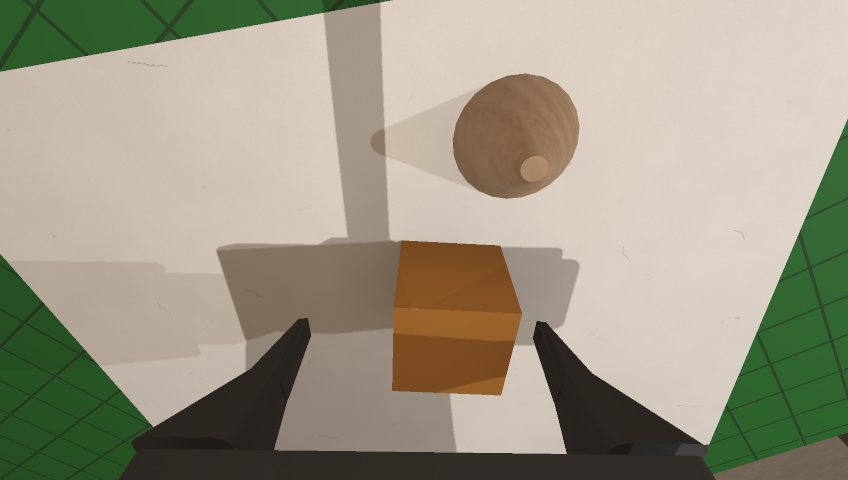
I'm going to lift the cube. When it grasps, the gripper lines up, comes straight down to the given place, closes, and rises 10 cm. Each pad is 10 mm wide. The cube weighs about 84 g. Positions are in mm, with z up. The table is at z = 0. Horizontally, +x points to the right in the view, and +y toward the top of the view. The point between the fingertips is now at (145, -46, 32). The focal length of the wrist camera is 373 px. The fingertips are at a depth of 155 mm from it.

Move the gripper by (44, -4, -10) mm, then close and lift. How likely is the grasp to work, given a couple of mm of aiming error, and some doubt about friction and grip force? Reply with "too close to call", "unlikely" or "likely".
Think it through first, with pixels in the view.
Open fingertips: (416, 317) and (626, 320)
Their height above the table: 22 mm
Way in: a finger hits the cube at (411, 366).
Answer: unlikely
